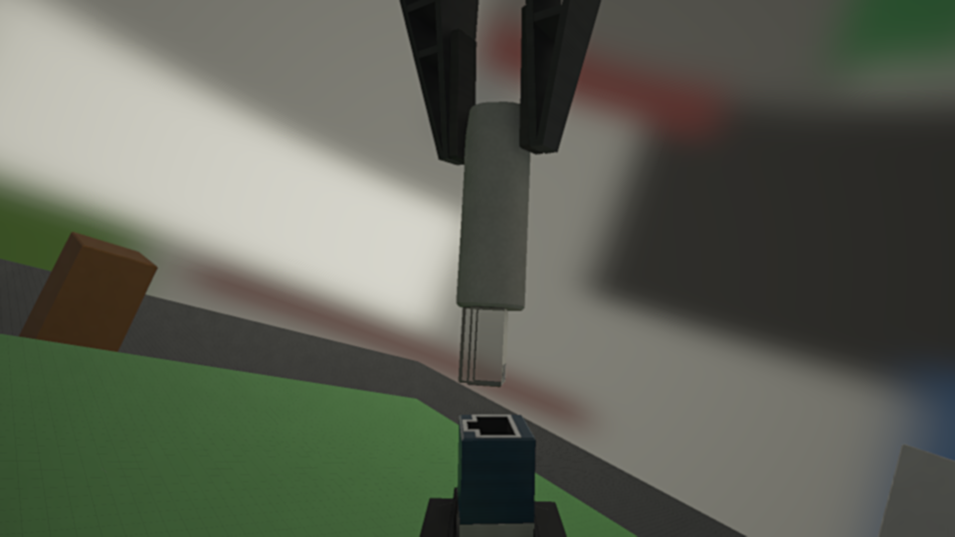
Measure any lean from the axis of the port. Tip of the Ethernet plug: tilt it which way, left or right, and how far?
2° to the right
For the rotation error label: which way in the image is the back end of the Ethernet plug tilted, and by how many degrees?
Right, 2°
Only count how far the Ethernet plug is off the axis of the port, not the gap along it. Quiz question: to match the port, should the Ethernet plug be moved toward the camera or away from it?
Away from it
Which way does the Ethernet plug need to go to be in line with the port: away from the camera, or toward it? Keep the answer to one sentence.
It needs to go away from the camera.
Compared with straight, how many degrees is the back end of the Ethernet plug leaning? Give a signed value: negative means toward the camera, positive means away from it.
+8°
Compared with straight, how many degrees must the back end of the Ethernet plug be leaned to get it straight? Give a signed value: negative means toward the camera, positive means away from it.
-8°
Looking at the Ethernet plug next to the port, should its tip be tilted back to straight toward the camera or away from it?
Its tip should be tilted back away from the camera.
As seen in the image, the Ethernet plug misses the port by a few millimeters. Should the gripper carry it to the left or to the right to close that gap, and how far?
To the right, 2 mm
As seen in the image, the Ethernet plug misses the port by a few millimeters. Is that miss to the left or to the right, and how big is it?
To the left, 2 mm
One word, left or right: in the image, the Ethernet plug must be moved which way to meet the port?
right
